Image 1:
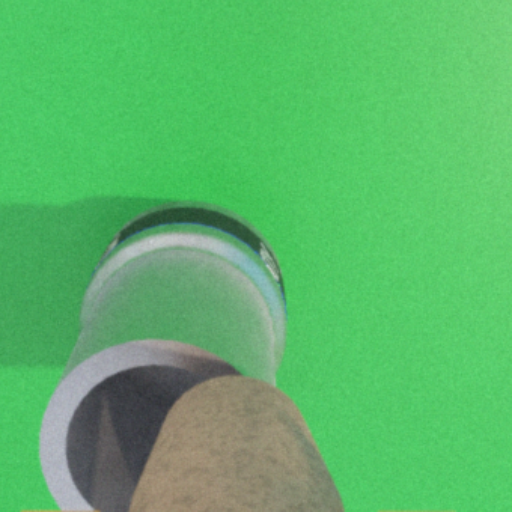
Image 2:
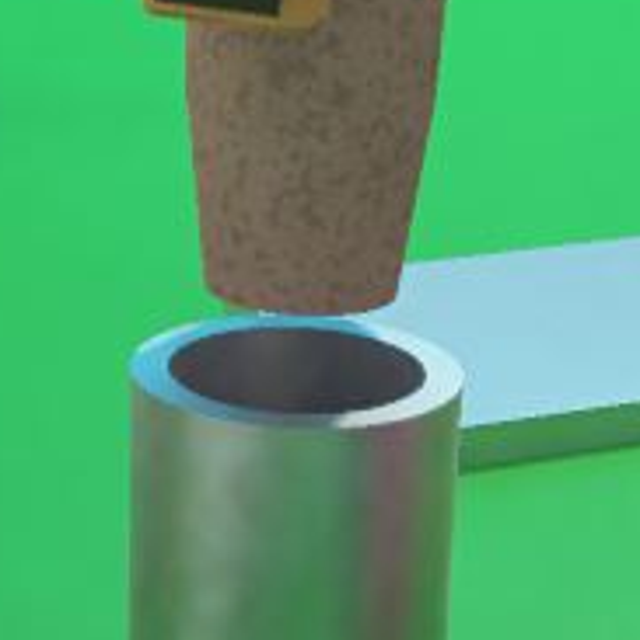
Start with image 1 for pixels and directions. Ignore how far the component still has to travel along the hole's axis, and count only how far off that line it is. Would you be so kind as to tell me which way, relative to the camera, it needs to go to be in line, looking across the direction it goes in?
Away from the camera

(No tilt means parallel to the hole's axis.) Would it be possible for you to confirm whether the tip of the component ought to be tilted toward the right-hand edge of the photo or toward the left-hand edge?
It ought to be tilted toward the right-hand edge.

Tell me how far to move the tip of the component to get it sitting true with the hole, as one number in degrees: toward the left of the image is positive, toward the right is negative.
-2°

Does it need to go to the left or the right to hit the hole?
left

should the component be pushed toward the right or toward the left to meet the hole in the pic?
toward the left

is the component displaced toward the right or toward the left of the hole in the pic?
toward the right
